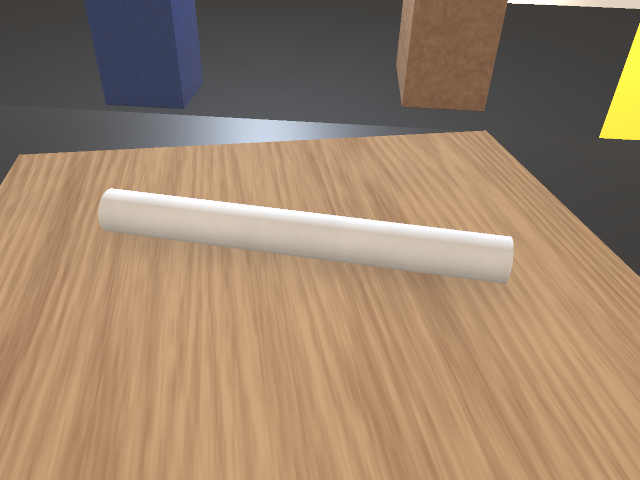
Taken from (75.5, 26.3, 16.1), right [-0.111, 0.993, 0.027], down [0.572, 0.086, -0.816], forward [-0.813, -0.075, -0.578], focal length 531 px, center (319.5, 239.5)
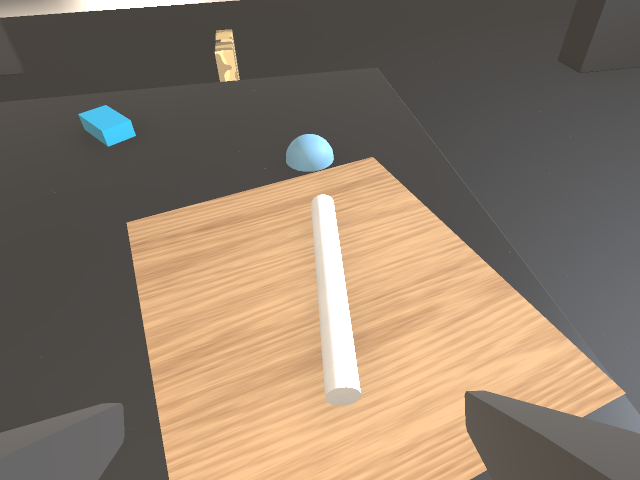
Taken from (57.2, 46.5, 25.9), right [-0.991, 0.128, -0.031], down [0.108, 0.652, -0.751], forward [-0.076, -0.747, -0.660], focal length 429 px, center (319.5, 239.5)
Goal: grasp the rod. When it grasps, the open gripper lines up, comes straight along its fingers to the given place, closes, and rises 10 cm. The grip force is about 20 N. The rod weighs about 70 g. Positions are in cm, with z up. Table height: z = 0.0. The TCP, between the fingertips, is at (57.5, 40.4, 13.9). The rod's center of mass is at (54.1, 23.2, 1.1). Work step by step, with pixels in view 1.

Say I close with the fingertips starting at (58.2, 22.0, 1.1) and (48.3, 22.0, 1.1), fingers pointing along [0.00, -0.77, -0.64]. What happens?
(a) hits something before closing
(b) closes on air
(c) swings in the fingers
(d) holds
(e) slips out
Open fingertips: (256, 284) and (292, 176)
Their height above the table: 1.1 cm
Way in: clear.
The fingers overlap it by 2.4 cm from their tips.
Width at the pads: 2.2 cm
Once gripped, the pads press on it about 5° from head-on.
Weight: about 70 g
Center of mass: (298, 233)
The pads can hold that.
Answer: d
